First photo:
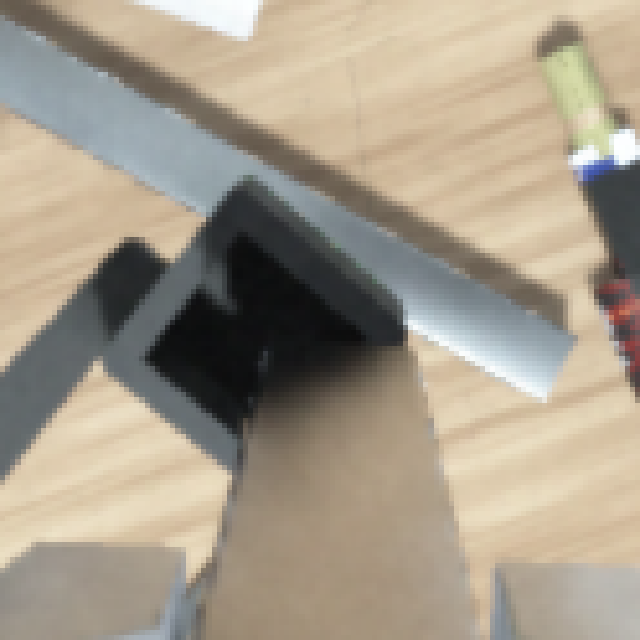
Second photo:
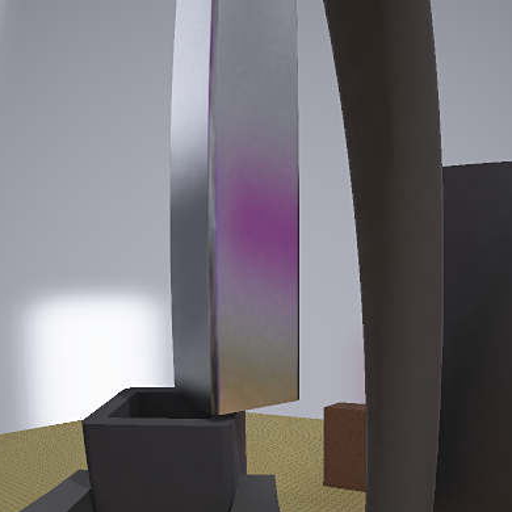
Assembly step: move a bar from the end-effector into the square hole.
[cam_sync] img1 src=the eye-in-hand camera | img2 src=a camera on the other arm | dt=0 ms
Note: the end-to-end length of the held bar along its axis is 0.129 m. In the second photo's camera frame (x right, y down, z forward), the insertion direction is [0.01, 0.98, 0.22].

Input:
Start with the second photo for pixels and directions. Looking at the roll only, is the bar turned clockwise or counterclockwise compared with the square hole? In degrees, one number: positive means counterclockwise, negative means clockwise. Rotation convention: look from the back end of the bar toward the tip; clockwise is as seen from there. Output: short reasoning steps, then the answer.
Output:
Across its tip, its midline runs from (191, 404) to (274, 390)
Matched to the square hole, that would run from (188, 396) to (282, 397)
So it's rolled about 36° counterclockwise
Final answer: 36

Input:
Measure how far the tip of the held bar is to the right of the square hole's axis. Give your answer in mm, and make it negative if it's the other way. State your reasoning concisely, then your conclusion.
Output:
Tip at (235, 397), square hole at (169, 403)
Gap along the axis ≈ 1.1 mm
Pushed straight in, it lands at (235, 403)
Its miss has a component of 65.5 px right
Scale that way ≈ 6.28 px/mm
Offset = 65.5 / 6.28 = 10.4 mm
Final answer: 10.4

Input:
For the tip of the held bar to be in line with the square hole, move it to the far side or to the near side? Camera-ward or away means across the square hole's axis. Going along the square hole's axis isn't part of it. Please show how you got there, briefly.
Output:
Tip at (235, 397), square hole at (169, 403)
Gap along the axis ≈ 1.1 mm
Pushed straight in, it lands at (235, 403)
Its miss has a component of 3.2 px to the near side
Scale that way ≈ 1.65 px/mm
Offset = 3.2 / 1.65 = 1.9 mm
Final answer: far side
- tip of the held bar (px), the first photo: (337, 418)
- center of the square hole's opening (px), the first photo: (254, 348)
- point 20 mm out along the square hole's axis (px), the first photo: (245, 375)
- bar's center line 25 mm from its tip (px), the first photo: (336, 460)
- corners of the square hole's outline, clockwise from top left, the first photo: (241, 230), (368, 337), (267, 462), (140, 359)
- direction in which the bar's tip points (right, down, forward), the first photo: [-0.02, -0.33, 0.94]
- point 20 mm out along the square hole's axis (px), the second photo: (164, 277)
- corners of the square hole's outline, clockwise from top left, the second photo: (106, 417), (137, 391), (225, 391), (211, 418)
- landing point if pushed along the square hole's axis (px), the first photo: (337, 417)
